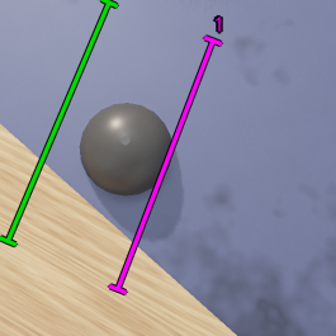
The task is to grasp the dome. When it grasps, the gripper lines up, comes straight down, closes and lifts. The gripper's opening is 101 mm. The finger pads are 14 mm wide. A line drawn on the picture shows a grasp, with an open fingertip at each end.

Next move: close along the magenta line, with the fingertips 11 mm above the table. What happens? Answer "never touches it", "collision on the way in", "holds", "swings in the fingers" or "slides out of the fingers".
slides out of the fingers
